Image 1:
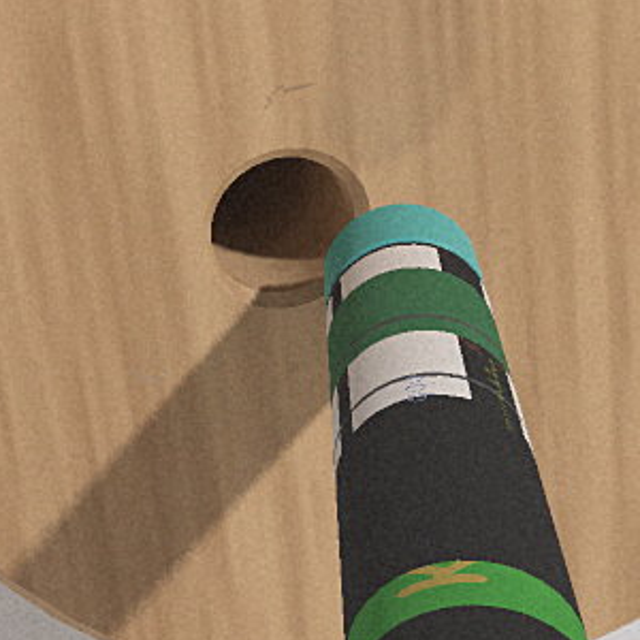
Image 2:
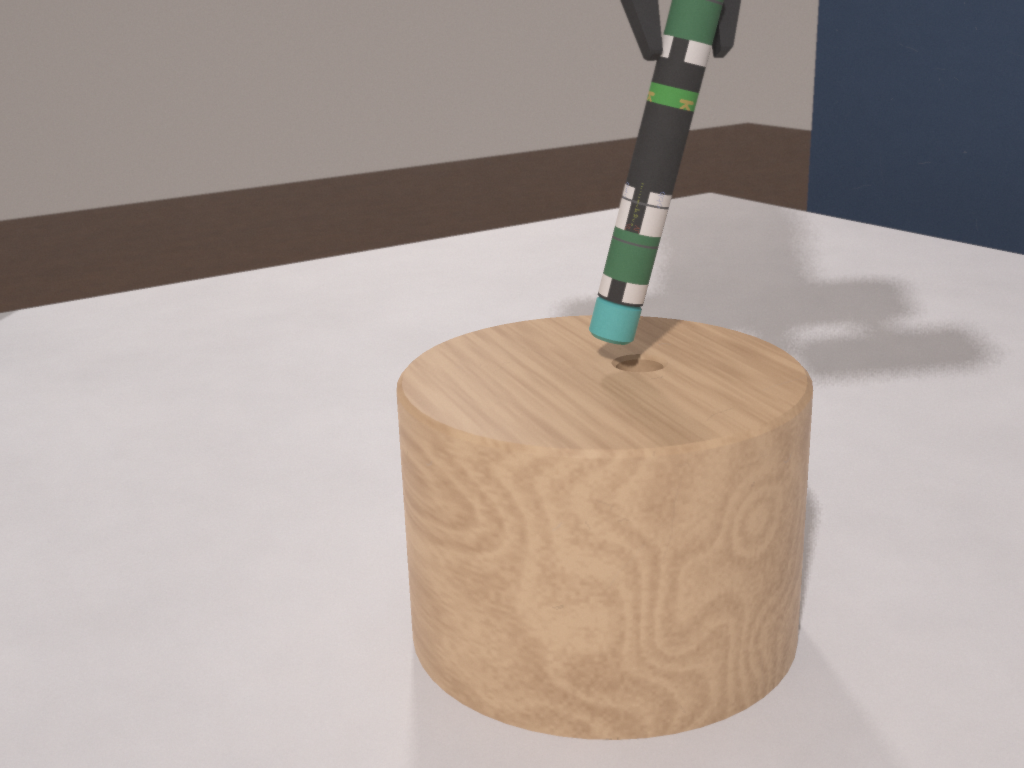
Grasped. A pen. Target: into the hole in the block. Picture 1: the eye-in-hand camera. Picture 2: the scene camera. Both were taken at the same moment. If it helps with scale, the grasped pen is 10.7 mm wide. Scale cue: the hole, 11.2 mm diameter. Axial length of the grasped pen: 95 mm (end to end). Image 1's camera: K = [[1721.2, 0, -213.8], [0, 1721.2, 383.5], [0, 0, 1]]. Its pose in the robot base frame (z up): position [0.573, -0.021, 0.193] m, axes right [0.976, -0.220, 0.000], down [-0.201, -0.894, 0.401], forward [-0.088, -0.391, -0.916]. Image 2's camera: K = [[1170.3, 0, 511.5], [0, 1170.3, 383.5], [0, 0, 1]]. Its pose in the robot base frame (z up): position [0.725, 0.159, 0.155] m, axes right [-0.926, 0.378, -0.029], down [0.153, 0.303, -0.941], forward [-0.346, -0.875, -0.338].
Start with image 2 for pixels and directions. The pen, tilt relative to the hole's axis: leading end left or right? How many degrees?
14° left
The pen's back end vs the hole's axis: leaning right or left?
Right
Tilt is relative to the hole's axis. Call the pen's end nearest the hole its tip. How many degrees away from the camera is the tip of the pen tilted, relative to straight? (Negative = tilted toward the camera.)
-5°
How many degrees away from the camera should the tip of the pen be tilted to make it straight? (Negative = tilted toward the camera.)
5°
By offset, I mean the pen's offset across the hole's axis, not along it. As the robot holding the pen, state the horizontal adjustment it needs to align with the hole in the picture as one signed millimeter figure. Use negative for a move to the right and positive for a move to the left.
-6.9 mm
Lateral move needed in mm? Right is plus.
6.9 mm
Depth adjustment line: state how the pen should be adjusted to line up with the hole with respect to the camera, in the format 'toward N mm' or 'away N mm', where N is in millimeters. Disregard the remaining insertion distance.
away 0.9 mm
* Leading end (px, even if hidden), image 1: [398, 268]
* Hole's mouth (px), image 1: [285, 229]
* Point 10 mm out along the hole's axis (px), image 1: [322, 273]
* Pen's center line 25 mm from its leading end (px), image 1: [422, 406]
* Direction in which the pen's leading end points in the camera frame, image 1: [0.25, -0.40, 0.88]
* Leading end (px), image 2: [610, 338]
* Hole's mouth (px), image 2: [639, 363]
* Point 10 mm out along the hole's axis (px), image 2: [640, 322]
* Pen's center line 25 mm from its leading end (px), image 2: [637, 234]
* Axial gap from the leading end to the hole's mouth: 6.3 mm
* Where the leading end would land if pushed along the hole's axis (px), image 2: [610, 364]
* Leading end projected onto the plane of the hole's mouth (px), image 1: [372, 240]
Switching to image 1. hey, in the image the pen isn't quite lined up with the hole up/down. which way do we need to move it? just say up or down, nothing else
up
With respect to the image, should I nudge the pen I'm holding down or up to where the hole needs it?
up
